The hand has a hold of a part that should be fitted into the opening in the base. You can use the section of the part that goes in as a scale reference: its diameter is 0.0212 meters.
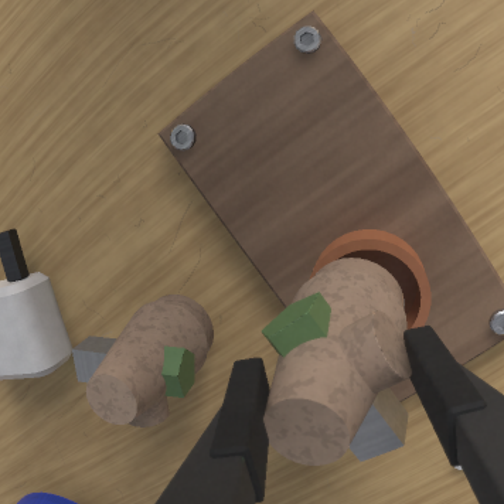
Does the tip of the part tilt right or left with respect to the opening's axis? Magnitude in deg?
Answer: Right, 6.7°

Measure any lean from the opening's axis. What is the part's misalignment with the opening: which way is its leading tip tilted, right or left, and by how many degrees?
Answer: Right, 6.7 degrees

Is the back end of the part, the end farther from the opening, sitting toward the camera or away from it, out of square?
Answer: Away from it

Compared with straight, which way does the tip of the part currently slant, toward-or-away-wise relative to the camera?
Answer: Toward the camera

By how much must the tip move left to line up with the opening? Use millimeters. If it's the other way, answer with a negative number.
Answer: -2.8

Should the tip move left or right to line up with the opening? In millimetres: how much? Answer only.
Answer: Right, 2.8 mm

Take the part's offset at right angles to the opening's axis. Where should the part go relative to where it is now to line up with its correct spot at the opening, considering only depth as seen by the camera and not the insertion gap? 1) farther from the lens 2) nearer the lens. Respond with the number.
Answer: 1
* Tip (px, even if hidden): [355, 302]
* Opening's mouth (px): [368, 300]
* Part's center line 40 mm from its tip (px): [310, 421]
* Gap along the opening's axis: 5.1 mm
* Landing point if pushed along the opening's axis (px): [356, 294]
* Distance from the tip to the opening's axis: 3.1 mm
